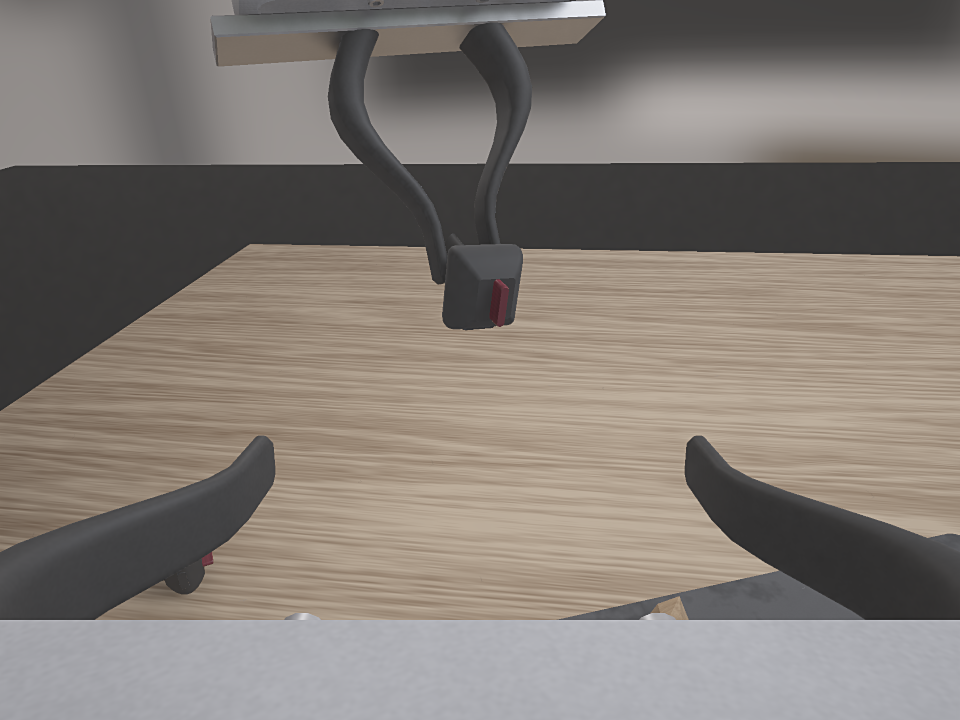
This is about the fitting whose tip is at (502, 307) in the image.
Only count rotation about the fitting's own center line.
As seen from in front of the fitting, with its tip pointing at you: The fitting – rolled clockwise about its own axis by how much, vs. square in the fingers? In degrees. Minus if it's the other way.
7
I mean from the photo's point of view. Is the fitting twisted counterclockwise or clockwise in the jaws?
clockwise
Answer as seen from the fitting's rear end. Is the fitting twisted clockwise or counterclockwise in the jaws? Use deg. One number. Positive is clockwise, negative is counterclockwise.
-7
